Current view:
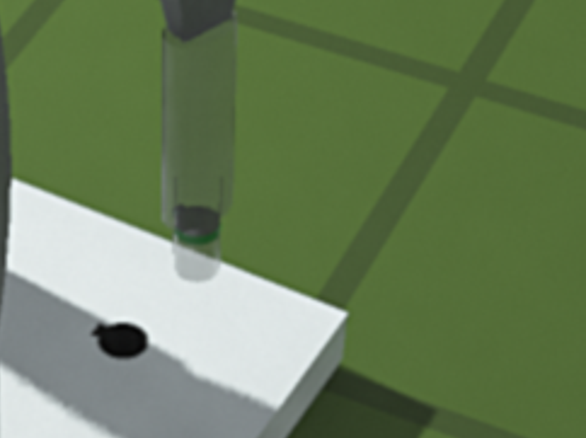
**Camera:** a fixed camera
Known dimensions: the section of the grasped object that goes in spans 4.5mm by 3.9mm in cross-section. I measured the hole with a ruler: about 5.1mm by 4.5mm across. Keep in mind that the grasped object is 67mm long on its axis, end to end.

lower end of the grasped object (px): [196, 267]
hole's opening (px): [123, 340]
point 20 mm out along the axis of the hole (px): [127, 174]
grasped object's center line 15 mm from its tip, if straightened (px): [204, 134]
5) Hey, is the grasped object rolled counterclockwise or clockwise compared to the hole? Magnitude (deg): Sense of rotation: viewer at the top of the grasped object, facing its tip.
20.6° clockwise
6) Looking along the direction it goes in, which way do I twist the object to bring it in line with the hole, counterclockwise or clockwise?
Twist it 20.6° counterclockwise.
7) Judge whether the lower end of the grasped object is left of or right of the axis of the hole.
right
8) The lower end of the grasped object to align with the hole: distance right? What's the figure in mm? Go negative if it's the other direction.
-6.1
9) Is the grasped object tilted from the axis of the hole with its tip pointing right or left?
right
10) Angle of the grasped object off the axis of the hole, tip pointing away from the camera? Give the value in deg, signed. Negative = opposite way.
-1.9
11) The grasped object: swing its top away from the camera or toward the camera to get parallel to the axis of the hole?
toward
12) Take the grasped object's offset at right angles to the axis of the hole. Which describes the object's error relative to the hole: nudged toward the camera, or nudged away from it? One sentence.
It's nudged toward the camera.
